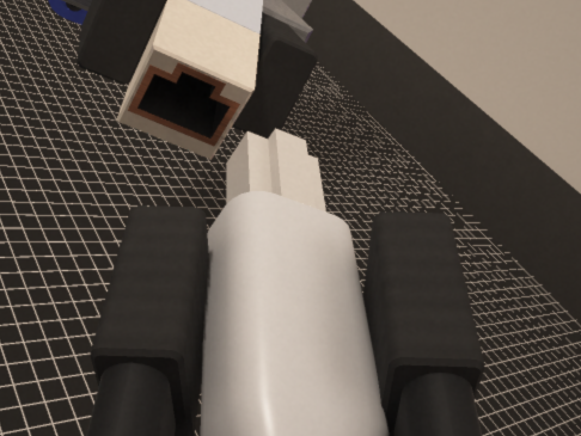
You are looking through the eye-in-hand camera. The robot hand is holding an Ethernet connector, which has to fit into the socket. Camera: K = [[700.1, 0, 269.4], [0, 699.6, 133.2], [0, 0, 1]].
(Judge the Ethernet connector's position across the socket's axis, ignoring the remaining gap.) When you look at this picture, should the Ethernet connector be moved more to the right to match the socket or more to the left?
left
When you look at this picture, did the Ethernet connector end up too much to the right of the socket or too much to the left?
right
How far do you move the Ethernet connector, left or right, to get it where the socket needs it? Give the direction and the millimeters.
13.8 mm left
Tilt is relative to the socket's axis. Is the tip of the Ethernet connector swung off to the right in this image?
No.
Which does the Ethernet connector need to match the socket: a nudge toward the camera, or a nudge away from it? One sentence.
It needs a nudge toward the camera.
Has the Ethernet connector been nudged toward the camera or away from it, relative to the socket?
Away from it
